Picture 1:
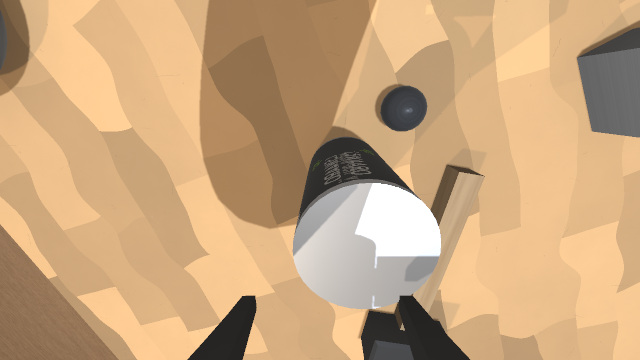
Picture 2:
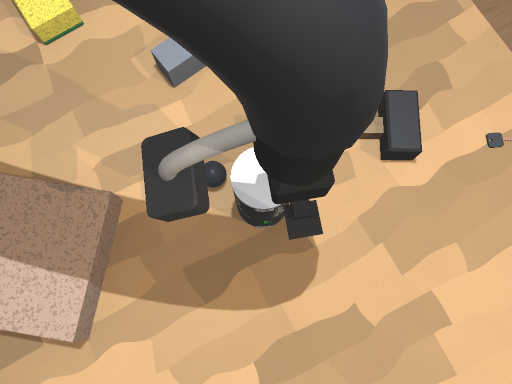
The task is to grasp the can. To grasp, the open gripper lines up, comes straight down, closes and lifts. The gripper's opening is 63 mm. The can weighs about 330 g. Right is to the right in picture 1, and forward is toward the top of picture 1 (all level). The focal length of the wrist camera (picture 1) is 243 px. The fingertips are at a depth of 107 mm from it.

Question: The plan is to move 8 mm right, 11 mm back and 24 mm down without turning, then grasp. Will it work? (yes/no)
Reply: no

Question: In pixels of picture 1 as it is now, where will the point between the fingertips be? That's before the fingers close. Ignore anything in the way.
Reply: [341, 283]

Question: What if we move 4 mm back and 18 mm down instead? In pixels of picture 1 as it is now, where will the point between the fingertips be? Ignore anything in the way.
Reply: [326, 279]

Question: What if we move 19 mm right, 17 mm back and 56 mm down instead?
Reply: [354, 255]

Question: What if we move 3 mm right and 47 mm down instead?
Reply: [330, 241]

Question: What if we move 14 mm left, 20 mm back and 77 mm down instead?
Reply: [308, 241]

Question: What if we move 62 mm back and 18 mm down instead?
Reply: [325, 358]

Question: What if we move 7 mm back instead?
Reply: [326, 313]

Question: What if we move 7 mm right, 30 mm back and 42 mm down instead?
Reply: [336, 285]
